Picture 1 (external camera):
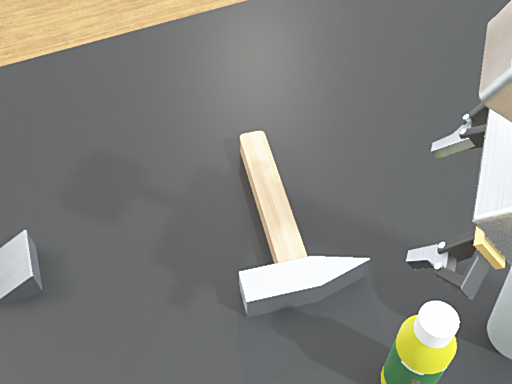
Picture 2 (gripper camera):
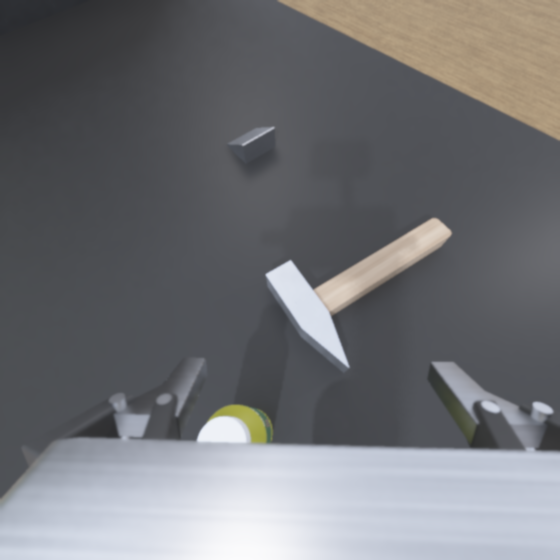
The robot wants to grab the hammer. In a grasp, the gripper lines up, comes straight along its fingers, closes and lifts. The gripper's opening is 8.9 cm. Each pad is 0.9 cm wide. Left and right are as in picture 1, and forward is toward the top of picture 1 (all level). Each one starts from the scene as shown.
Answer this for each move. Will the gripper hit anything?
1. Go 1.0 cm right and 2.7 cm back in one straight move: No
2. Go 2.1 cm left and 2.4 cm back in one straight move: No
